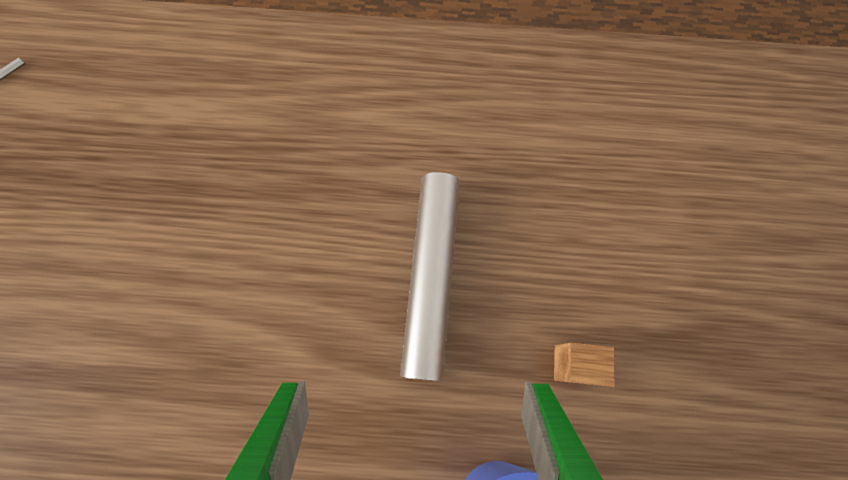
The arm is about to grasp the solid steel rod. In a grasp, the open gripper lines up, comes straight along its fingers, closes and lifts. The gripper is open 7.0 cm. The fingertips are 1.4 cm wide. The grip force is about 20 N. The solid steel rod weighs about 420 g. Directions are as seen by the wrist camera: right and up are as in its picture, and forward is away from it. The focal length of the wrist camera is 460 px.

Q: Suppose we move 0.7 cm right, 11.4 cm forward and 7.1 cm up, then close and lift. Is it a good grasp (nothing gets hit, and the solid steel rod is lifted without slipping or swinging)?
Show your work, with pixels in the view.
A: Open fingertips: (371, 204) and (493, 205)
Their height above the table: 3.0 cm
Way in: clear.
Between the pads: nothing. They close 0.2 cm short of it.
Answer: No.
